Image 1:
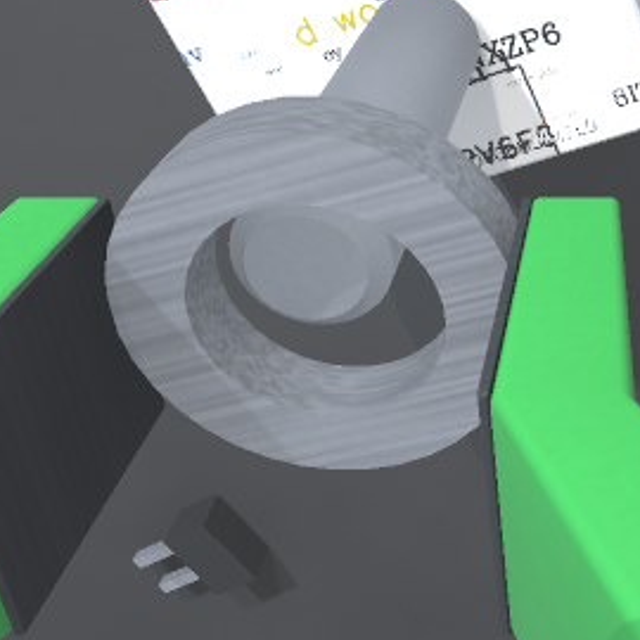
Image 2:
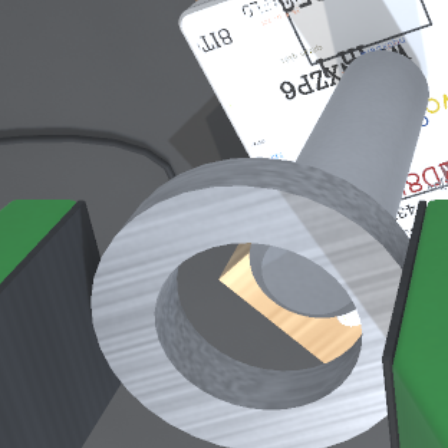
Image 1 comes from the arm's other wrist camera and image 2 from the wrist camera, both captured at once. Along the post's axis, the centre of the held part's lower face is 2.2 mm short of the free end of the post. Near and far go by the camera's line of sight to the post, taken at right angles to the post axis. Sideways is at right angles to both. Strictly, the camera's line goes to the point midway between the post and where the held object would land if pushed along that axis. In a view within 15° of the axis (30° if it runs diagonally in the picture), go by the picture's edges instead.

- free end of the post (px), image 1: (305, 269)
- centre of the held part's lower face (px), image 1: (338, 270)
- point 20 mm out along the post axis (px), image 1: (231, 411)
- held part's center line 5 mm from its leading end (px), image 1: (322, 302)
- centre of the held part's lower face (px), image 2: (274, 294)
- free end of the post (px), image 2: (311, 274)
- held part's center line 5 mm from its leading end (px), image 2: (263, 320)
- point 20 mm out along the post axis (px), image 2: (265, 387)
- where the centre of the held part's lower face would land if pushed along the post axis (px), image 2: (279, 283)
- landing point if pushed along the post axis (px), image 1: (345, 257)
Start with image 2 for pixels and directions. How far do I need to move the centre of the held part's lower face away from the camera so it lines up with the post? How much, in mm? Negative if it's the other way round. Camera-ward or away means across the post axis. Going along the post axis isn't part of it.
-2.9
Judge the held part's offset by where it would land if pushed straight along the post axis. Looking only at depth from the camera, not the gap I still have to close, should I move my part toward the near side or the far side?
Toward the near side.
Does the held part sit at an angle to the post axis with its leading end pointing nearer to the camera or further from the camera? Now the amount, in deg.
further, 1°
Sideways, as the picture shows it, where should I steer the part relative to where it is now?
Further right
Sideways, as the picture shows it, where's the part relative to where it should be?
Too far left
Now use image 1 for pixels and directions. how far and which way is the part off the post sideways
2.7 mm right
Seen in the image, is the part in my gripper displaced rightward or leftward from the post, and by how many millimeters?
Rightward, 2.7 mm
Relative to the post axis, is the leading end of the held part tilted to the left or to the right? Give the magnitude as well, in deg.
right, 1°
